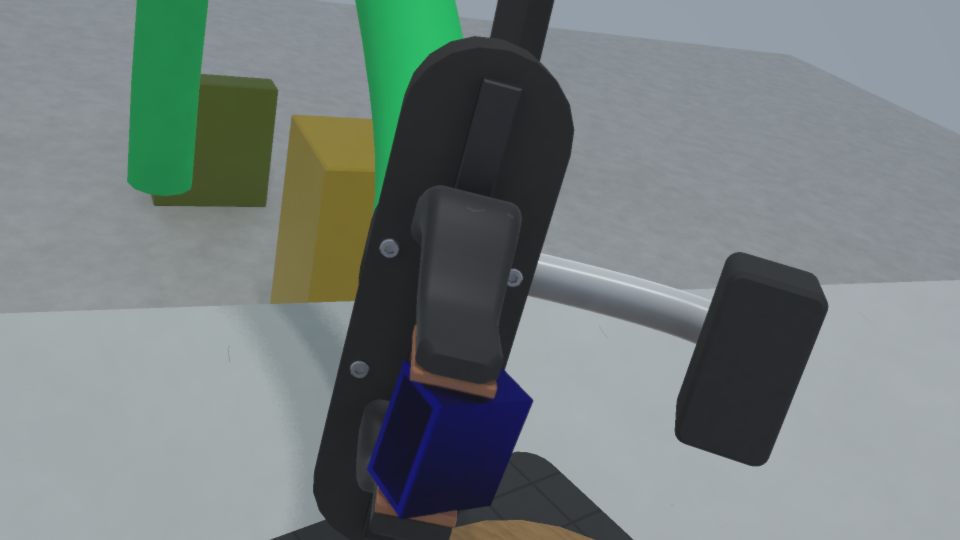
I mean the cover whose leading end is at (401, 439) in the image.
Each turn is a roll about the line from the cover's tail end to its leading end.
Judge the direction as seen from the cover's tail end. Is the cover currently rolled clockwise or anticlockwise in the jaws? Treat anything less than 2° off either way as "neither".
anticlockwise
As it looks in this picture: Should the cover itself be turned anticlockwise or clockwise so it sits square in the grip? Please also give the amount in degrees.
anticlockwise, 4°
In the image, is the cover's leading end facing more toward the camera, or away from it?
toward
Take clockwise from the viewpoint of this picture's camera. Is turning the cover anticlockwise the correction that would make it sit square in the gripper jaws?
yes
